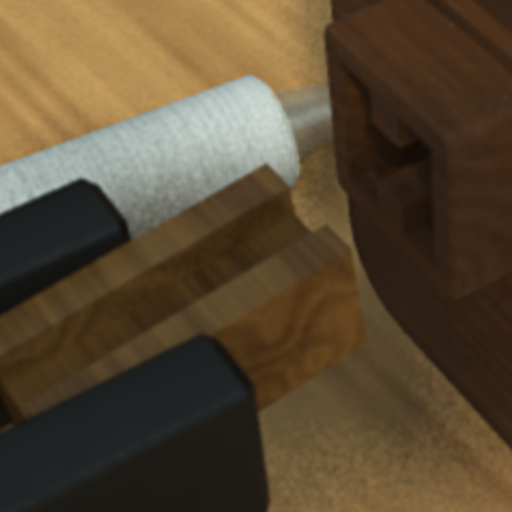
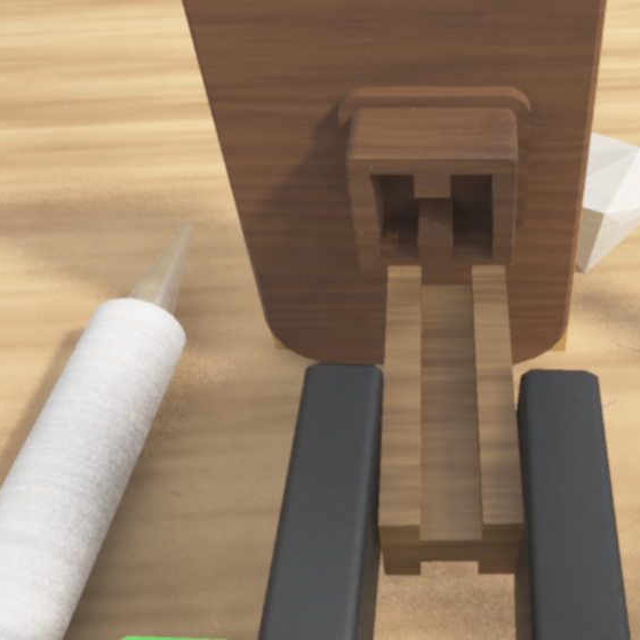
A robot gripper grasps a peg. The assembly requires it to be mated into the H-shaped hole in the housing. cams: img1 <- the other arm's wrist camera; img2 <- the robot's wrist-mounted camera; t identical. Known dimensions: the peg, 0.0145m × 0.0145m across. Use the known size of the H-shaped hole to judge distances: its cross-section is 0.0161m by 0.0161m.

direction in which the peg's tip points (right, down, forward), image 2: [-0.02, -0.74, 0.67]
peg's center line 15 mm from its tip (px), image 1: [188, 332]

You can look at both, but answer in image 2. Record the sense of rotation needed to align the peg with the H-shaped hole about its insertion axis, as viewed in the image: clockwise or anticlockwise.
anticlockwise

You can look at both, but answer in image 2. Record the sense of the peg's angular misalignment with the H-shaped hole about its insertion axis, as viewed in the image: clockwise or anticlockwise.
clockwise
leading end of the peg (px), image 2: [445, 299]
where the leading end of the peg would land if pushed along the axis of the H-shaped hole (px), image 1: [399, 213]

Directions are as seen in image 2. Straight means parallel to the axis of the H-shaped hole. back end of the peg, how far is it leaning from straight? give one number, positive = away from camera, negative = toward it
+5°

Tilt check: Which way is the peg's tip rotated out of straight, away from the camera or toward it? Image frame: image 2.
The tip is rotated 5° toward the camera.
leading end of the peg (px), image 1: [317, 253]
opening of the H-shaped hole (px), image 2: [433, 219]
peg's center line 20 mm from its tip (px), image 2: [448, 442]
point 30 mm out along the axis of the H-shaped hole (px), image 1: [115, 294]
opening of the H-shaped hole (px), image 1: [387, 165]
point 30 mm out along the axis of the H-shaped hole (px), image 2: [423, 411]

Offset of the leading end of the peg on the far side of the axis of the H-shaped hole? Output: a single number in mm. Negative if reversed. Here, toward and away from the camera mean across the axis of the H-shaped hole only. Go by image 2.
5.1
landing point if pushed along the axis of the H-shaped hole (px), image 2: [447, 246]

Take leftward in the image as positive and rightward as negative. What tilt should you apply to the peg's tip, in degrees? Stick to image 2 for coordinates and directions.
-3°

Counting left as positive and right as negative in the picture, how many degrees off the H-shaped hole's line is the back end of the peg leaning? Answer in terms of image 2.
-3°
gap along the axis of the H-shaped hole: 9.7 mm
